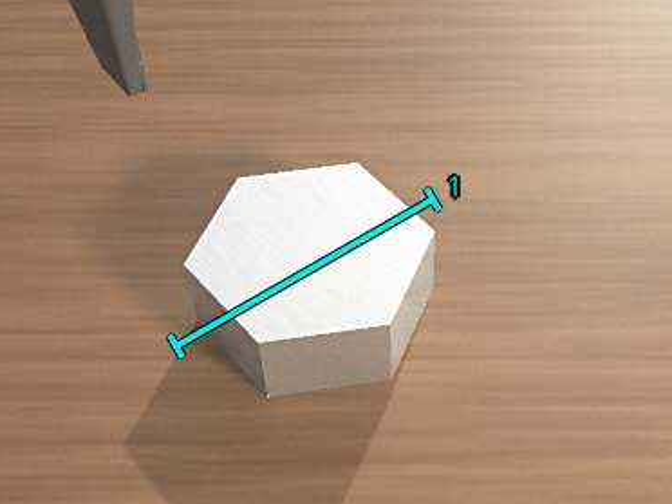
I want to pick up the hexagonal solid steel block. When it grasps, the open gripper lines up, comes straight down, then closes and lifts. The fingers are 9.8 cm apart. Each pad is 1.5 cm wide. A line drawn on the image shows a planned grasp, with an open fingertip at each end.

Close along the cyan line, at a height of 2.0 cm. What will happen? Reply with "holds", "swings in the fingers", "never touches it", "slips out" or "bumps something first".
holds
